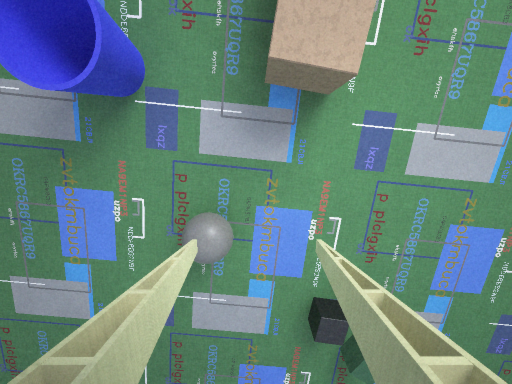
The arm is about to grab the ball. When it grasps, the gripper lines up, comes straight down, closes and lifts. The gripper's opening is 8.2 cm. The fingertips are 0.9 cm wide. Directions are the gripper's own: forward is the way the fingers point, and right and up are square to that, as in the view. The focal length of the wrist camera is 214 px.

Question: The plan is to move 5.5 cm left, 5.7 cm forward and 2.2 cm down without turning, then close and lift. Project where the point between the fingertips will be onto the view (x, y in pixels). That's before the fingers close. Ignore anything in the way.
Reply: (199, 239)

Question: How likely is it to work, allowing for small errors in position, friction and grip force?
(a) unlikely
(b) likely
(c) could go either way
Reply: b
